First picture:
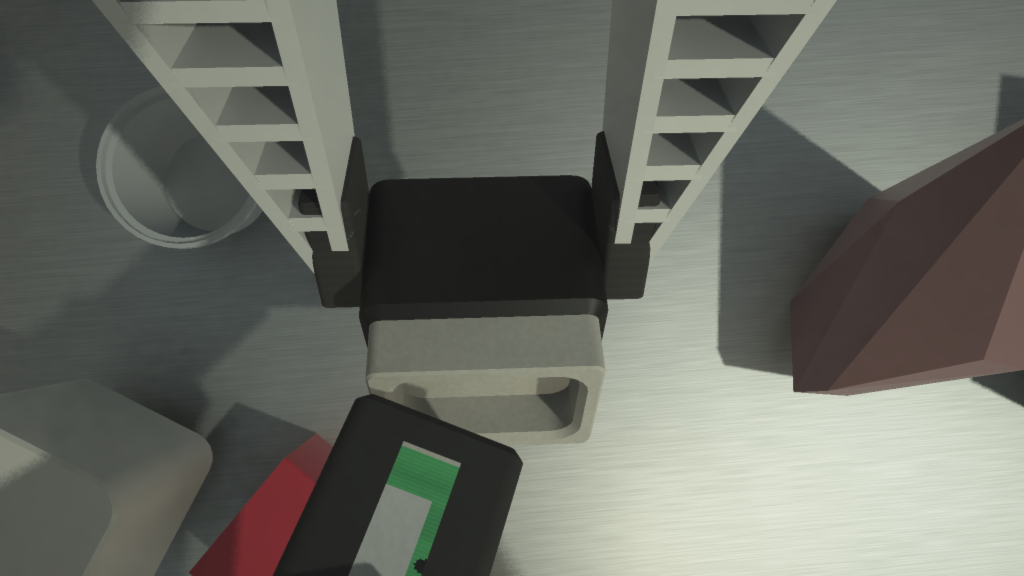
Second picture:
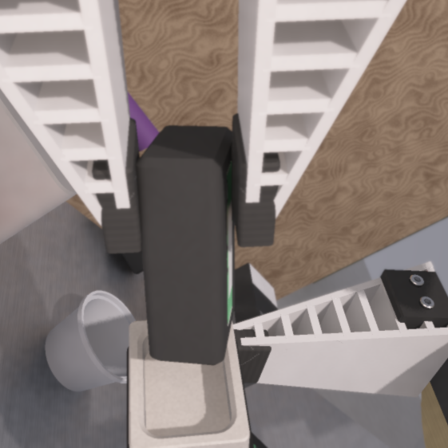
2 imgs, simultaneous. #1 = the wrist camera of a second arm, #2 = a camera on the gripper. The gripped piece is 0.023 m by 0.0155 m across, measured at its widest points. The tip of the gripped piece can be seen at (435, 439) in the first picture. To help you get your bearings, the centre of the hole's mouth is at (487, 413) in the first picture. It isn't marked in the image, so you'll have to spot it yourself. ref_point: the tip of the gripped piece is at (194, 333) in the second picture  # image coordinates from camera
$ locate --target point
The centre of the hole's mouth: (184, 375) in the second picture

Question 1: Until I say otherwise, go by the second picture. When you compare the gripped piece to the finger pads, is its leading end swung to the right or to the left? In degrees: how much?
left, 1°
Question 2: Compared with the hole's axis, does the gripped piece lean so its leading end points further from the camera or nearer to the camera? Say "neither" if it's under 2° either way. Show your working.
If it were straight, the gripped piece would be seen about 36° from end-on
It's seen about 54° from end-on
Its back end leans 54 - 36 = 18° further from the camera, so its leading end points nearer to the camera
Answer: nearer
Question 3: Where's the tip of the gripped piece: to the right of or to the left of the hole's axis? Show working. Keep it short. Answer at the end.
Leading end at (194, 333), hole at (184, 375)
Gap along the axis ≈ 4.9 mm
Pushed straight in, it lands at (195, 346)
Its miss has a component of 12.0 px to the right
Scale that way ≈ 4.57 px/mm
Offset = 12.0 / 4.57 = 2.6 mm
Answer: right
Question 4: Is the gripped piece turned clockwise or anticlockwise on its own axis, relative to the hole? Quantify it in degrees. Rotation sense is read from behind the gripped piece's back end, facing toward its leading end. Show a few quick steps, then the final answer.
Across its leading end, its midline runs from (166, 331) to (223, 336)
Matched to the hole, that would run from (165, 335) to (223, 331)
So it's rolled about 14° clockwise
Answer: clockwise, 14°
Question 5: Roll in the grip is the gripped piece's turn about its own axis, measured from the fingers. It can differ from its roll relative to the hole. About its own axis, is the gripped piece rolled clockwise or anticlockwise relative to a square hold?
clockwise
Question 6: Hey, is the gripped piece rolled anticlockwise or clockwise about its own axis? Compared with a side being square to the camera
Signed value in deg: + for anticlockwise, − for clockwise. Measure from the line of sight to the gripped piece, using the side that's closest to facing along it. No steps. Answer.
-11
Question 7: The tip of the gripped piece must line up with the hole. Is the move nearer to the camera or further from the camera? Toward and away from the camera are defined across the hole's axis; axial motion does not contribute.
nearer
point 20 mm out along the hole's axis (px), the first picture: (491, 557)
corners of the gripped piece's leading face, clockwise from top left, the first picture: (369, 392), (517, 449), (494, 480), (361, 429)
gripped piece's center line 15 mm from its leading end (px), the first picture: (394, 546)
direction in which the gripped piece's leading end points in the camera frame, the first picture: [0.28, -0.77, 0.58]
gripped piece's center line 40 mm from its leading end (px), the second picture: (188, 159)
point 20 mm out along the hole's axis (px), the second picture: (180, 318)
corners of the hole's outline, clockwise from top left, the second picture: (141, 330), (219, 323), (233, 427), (143, 435)
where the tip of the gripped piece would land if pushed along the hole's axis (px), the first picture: (436, 406)
